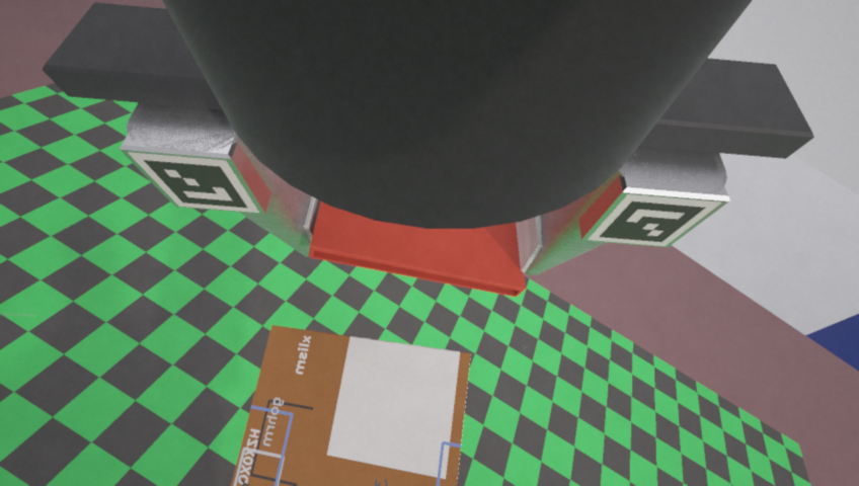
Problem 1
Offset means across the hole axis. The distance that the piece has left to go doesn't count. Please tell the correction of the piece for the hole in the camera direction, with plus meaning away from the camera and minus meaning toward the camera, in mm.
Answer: -10.8 mm
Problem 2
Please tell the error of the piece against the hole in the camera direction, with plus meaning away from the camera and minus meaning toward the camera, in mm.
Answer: +10.8 mm
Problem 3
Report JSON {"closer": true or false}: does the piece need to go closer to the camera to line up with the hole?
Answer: {"closer": true}
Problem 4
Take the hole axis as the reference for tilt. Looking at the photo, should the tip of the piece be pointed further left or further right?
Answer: It should be pointed further left.
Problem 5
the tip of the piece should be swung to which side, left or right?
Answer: left
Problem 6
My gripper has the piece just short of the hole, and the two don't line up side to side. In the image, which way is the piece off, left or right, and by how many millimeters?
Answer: Left, 13.3 mm
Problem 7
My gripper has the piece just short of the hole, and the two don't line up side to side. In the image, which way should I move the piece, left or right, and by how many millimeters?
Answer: Right, 13.3 mm
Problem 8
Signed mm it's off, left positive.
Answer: 13.3 mm
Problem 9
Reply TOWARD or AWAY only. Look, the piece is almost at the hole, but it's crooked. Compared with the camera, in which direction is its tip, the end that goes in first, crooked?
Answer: TOWARD
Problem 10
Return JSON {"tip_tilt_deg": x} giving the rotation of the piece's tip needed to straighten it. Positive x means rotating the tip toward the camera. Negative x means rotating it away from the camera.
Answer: {"tip_tilt_deg": -20}
